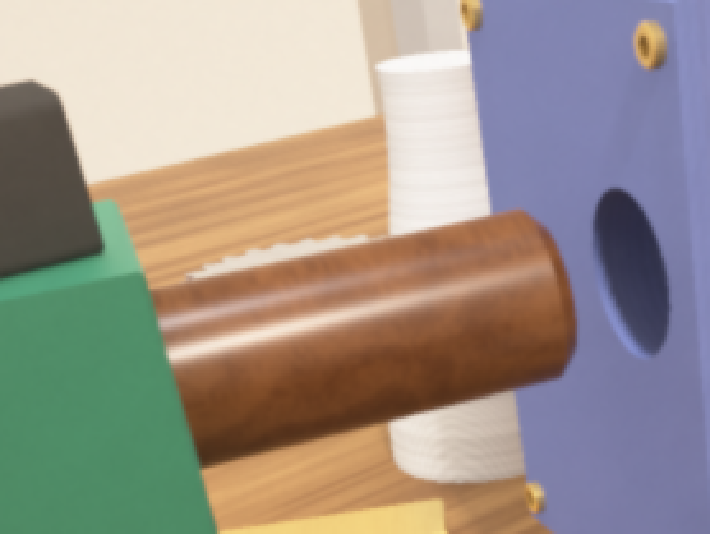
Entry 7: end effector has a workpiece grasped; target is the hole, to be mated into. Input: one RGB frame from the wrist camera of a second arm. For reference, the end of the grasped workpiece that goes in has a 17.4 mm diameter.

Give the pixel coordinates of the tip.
[552, 291]
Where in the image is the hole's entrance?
[629, 274]
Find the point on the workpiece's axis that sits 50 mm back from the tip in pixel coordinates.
[42, 411]
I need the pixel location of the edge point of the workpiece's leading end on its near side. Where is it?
[571, 287]
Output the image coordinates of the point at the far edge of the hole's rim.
[596, 281]
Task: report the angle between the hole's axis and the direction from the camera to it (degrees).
66°
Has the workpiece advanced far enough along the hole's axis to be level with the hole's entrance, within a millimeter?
No
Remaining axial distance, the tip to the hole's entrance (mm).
8.6 mm
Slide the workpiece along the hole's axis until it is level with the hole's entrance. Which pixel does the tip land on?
[628, 274]
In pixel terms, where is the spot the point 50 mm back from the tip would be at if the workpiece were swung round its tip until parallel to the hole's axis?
[40, 405]
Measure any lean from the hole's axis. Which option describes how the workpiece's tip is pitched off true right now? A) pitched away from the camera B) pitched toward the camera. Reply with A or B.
B
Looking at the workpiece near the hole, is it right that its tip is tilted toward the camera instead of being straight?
Yes
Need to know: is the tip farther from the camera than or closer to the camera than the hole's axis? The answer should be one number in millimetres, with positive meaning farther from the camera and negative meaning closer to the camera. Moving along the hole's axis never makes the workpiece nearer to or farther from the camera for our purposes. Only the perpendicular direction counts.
+0.2
